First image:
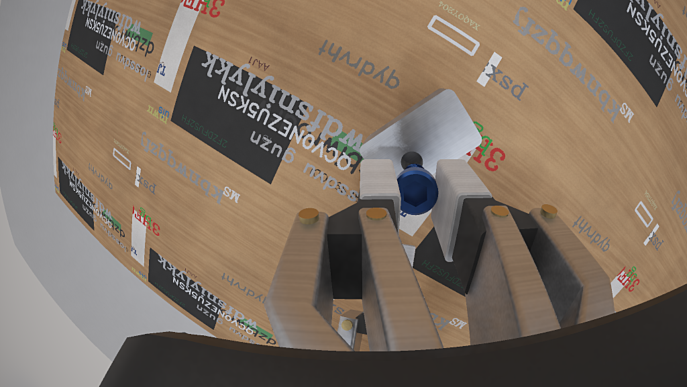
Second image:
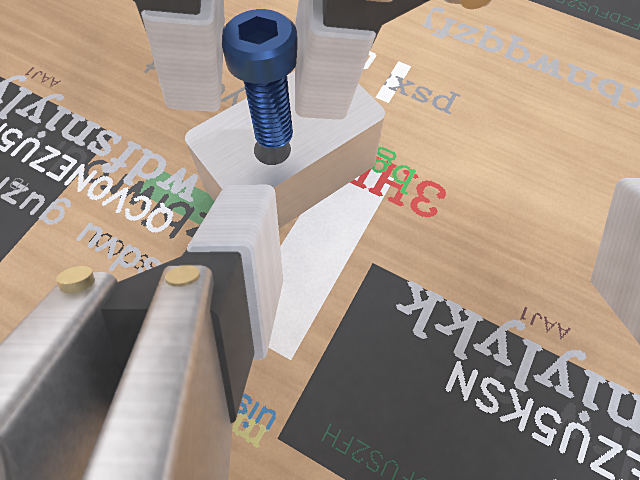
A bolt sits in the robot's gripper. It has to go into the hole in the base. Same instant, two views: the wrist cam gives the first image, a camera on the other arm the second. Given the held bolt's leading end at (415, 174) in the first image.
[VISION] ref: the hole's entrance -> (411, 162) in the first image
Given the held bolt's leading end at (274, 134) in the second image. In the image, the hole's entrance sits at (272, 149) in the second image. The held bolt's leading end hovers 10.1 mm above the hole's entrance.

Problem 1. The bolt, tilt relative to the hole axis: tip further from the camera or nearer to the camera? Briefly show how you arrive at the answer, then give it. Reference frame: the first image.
If it were straight, the bolt would be seen about 18° from end-on
It's seen about 12° from end-on
Its tail end leans 18 - 12 = 6° nearer to the camera, so its tip points further from the camera
Answer: further

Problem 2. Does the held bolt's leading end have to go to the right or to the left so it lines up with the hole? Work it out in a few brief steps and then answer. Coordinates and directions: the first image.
Tip at (415, 174), hole at (411, 162)
Gap along the axis ≈ 10.1 mm
Pushed straight in, it lands at (414, 167)
Its miss has a component of 1.9 px to the right
Scale that way ≈ 2.15 px/mm
Offset = 1.9 / 2.15 = 0.9 mm
Answer: left

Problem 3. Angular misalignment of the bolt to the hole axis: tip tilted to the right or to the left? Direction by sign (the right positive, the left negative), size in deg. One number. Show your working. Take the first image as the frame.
Tip at (415, 174)
30 mm back along its center line: (415, 193)
If it were straight, that would be at (417, 202)
The difference has a component of 1.6 px to the left
At about 2.99 px/mm, that's 1.6 / 2.99 = 0.5 mm
Its tail end leans asin(0.5 / 30) = 1° that way, so its tip points to the right
Answer: 1

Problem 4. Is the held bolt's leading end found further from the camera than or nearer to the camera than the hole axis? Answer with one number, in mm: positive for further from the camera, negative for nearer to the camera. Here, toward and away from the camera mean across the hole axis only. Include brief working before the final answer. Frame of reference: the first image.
The first image: tip at (415, 174), hole at (411, 162)
The second image: tip at (274, 134), hole at (272, 149)
Let g be the gap along the axis, d the offset away from the first image's camera, and s the offset to the right in the first image
s ≈ 0.9 mm
In the first image it looks 5.4 mm out along the axis: 0.26 g + 0.96 d - 0.01 s = 5.4
In the second image it looks 3.6 mm out along the axis: 0.58 g - 0.81 d + 0.01 s = 3.6
Solving: g = 10.2 mm, d = 2.9 mm
Answer: 2.9
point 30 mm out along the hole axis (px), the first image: (413, 184)
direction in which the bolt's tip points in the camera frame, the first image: [0.23, -0.27, 0.93]
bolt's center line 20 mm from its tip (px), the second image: (264, 71)
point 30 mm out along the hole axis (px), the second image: (261, 69)
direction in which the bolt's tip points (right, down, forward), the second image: [0.03, 0.50, 0.86]
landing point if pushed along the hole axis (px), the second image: (276, 157)
